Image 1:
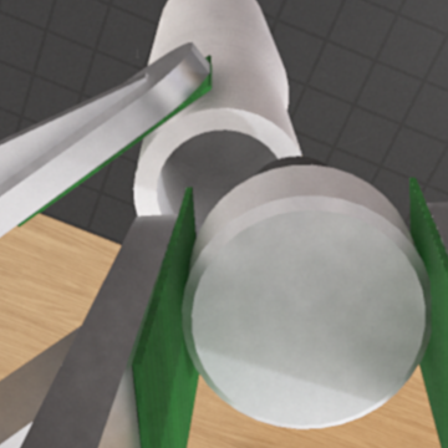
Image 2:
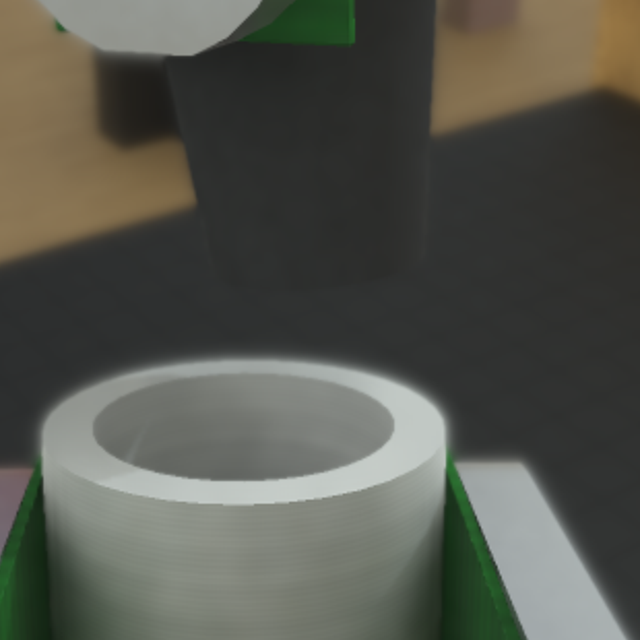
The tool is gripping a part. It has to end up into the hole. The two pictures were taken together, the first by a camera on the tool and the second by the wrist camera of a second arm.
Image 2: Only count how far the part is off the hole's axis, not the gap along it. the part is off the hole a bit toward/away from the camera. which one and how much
away, 8.1 mm

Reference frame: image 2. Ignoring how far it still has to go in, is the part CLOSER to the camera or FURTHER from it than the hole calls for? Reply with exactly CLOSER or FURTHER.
FURTHER

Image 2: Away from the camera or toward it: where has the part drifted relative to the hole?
Away from it

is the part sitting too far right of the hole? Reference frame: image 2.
yes

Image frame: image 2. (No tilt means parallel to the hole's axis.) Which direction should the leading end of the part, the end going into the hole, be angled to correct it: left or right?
left
